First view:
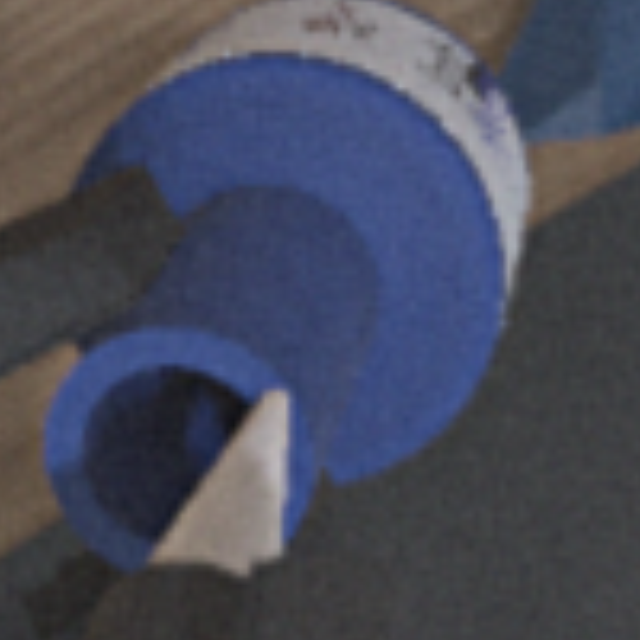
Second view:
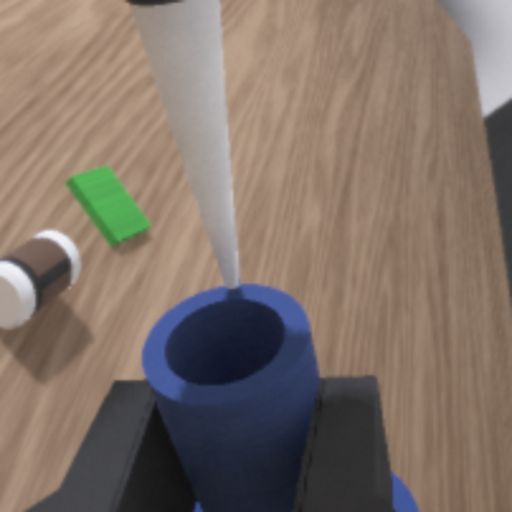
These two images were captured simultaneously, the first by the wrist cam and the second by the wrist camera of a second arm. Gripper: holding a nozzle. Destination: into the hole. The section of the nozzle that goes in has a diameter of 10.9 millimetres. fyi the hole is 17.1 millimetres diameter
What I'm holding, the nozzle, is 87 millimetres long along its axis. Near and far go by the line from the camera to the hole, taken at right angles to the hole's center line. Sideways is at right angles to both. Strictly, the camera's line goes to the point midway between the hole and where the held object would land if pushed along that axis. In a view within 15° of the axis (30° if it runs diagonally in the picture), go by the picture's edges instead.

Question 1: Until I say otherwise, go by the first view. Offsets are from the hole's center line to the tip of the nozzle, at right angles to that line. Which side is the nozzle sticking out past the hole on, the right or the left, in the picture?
right
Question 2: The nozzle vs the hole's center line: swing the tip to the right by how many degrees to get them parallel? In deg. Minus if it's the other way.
2
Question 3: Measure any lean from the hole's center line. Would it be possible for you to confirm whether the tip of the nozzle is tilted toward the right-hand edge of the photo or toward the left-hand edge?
It is tilted toward the left-hand edge.
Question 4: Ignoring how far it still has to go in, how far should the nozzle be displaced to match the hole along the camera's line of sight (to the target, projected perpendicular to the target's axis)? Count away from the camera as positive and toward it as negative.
+9 mm
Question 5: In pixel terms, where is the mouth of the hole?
(176,459)
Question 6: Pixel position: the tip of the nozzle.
(276,402)
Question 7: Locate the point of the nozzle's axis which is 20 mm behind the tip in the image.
(243,496)
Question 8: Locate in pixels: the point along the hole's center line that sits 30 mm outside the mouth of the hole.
(93,613)
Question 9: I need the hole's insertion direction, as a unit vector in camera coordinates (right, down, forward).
[0.05, -0.45, 0.89]
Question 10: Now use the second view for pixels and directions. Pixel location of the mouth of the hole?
(224,340)
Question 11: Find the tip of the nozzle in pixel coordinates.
(233,283)
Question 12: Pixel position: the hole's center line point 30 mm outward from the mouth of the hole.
(170,153)
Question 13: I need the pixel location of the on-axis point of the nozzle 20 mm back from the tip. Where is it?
(207,165)
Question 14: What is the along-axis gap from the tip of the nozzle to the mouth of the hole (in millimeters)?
1
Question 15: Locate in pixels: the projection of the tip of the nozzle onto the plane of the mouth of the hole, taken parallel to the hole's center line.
(234,289)
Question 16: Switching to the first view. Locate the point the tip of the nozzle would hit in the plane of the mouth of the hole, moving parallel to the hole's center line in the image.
(278,398)
